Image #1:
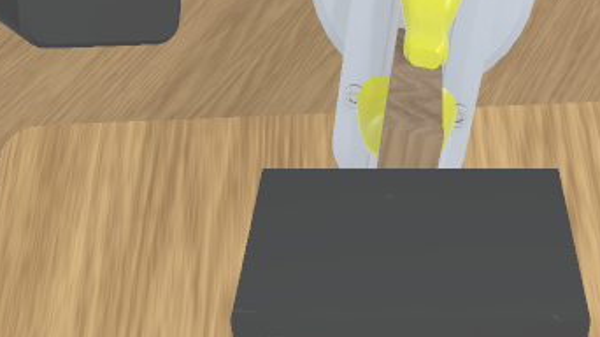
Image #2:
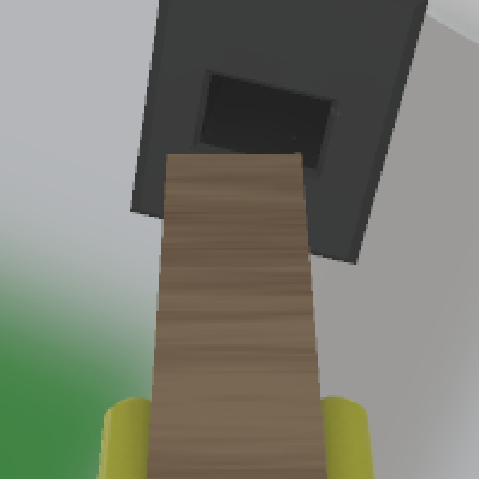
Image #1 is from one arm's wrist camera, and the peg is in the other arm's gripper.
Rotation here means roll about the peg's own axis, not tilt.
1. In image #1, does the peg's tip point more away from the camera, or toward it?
Toward
